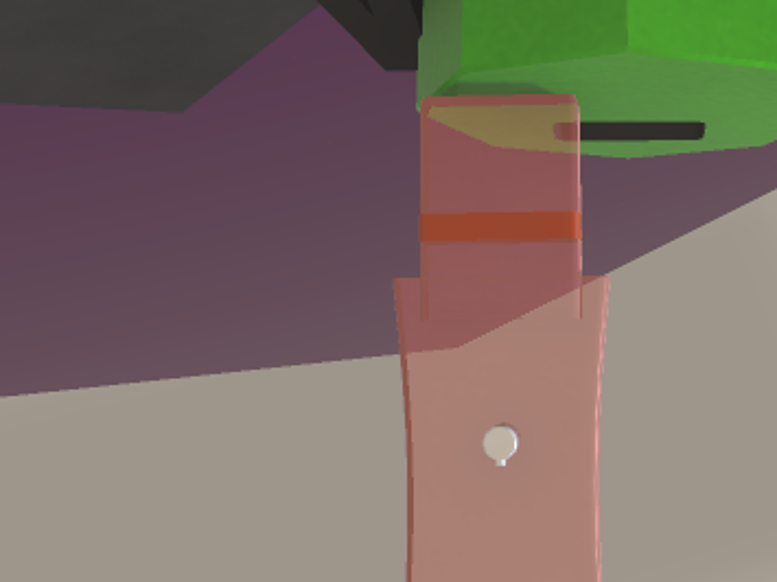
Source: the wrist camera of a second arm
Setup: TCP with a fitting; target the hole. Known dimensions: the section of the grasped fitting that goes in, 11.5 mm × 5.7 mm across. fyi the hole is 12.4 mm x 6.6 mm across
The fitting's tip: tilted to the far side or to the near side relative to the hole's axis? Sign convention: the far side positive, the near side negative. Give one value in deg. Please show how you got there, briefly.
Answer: If it were straight, the fitting would be seen about 75° from end-on
It's seen about 81° from end-on
Its tail end leans 81 - 75 = 6° to the far side, so its tip points to the near side
Final answer: -6
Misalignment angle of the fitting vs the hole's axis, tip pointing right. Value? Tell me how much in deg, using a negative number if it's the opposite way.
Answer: -1
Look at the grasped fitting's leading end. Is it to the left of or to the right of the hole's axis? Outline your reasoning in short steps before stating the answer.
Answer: Tip at (501, 100), hole at (628, 131)
Gap along the axis ≈ 0.5 mm
Pushed straight in, it lands at (501, 93)
Its miss has a component of 127.7 px left
Scale that way ≈ 12.75 px/mm
Offset = 127.7 / 12.75 = 10.0 mm
Final answer: Left
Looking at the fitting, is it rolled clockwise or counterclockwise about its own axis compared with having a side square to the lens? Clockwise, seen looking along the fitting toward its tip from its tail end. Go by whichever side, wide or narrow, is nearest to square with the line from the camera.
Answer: Counterclockwise
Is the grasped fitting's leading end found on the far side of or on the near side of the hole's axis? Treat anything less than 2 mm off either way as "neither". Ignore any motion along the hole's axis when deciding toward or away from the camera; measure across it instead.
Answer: Near side
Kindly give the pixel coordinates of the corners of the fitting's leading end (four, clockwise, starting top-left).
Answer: (423, 96), (573, 93), (575, 104), (432, 106)
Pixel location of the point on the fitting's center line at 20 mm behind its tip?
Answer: (503, 372)
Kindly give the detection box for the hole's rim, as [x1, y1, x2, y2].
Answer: [551, 121, 706, 140]
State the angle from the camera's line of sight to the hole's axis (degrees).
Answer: 76
